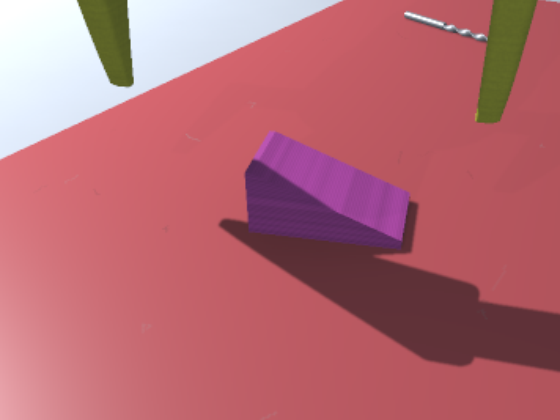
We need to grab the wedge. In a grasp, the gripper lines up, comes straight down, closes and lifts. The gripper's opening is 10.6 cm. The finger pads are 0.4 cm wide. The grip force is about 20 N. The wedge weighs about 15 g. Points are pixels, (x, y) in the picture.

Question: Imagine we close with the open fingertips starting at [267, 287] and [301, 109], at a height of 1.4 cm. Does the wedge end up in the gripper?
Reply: Yes
